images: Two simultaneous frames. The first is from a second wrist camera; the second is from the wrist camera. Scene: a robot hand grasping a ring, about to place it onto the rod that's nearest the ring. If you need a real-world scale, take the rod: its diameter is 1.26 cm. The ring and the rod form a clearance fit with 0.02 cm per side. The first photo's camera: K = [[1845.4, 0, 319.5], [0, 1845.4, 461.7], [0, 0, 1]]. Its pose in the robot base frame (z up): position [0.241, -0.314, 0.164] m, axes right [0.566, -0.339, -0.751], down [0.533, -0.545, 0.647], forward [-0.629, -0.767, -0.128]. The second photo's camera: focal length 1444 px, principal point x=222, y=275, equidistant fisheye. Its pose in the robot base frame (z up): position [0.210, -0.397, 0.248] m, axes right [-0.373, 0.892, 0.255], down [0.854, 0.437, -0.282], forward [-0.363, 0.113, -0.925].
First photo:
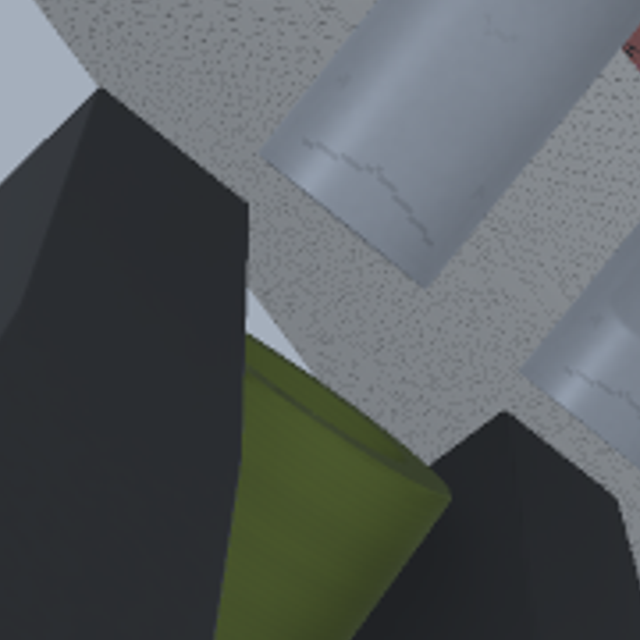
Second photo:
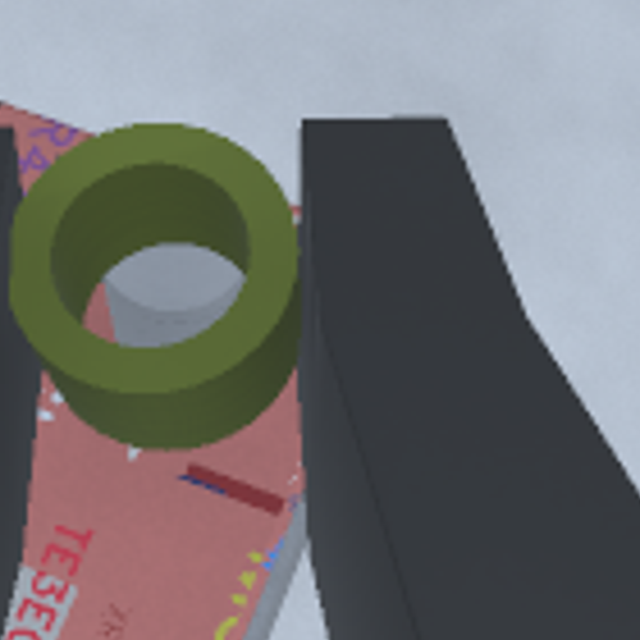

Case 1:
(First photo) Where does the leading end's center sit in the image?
x=307, y=391
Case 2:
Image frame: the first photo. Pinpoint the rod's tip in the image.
x=341, y=222
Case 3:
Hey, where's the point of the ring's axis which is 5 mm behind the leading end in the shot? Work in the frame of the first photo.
x=254, y=467
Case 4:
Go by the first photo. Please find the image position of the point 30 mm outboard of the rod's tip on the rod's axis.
x=26, y=618
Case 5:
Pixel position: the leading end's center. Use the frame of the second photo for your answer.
x=171, y=325
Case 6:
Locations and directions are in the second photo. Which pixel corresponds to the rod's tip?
x=173, y=238
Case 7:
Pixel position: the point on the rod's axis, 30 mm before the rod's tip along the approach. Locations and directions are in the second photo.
x=155, y=38
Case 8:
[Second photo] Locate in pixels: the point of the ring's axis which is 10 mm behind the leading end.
x=155, y=271
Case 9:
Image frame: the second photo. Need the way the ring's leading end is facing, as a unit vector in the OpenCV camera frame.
[0.08, 0.39, 0.92]
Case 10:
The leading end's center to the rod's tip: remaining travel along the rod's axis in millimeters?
8.3 mm
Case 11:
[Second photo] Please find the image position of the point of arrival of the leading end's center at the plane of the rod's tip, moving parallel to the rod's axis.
x=176, y=363
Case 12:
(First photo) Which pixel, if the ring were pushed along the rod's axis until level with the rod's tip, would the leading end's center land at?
x=405, y=270
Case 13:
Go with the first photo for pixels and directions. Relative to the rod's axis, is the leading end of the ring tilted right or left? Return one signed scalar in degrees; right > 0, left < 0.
-4
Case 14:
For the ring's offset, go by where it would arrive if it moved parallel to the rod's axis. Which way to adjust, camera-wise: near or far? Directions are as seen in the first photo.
Far.
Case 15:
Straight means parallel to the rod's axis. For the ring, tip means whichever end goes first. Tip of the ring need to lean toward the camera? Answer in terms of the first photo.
No
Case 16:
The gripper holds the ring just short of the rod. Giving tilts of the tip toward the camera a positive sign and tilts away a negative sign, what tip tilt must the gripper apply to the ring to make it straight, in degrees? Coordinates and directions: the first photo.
-2°
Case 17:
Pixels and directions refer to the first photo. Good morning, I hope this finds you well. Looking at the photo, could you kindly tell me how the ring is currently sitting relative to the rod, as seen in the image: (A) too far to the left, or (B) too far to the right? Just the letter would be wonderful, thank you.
B
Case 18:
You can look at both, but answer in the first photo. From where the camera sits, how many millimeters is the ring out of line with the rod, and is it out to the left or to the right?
4.4 mm, to the right
